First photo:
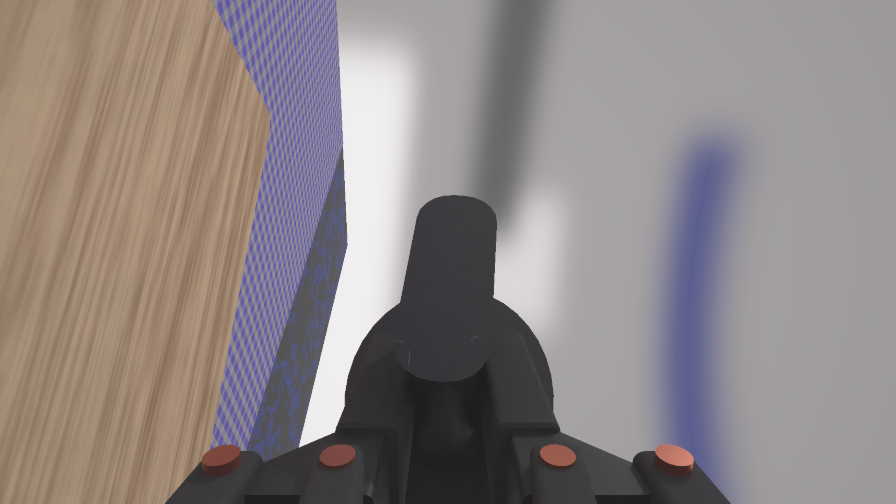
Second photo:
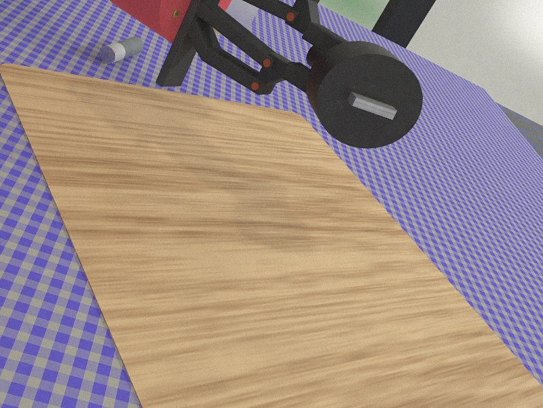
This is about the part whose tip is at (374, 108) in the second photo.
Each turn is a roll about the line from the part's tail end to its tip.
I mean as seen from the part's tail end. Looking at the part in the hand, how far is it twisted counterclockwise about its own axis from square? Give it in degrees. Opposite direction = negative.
-6
